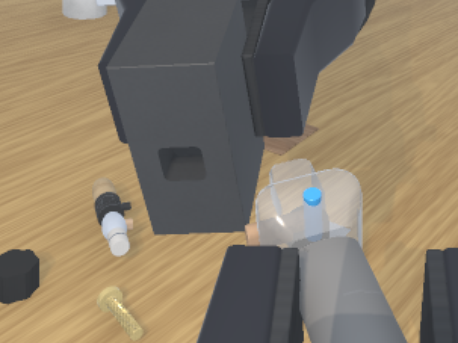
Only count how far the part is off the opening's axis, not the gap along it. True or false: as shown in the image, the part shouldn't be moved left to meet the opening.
False
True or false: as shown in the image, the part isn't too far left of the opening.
True
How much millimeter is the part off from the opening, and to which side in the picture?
19.5 mm to the right
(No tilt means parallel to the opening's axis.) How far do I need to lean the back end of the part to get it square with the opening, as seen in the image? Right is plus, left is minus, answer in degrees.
-21°
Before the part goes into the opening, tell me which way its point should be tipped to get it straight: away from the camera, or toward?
Toward
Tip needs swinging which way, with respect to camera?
Toward the camera.
